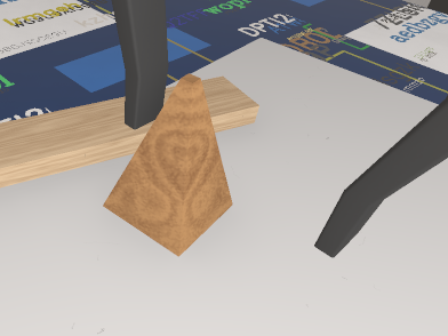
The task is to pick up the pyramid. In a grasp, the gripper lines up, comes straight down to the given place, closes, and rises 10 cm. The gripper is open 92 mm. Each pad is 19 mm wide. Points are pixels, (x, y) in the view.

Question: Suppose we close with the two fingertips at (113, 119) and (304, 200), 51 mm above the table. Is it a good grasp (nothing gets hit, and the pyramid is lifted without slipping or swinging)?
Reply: Yes
